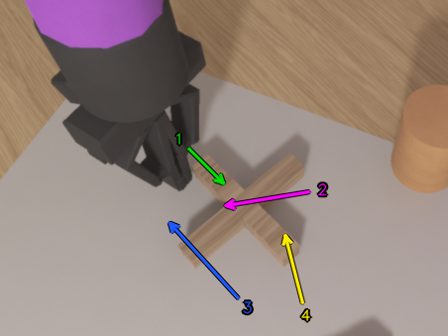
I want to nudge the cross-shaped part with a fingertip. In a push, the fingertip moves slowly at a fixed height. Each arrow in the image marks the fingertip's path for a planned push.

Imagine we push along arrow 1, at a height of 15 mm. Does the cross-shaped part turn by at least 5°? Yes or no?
No
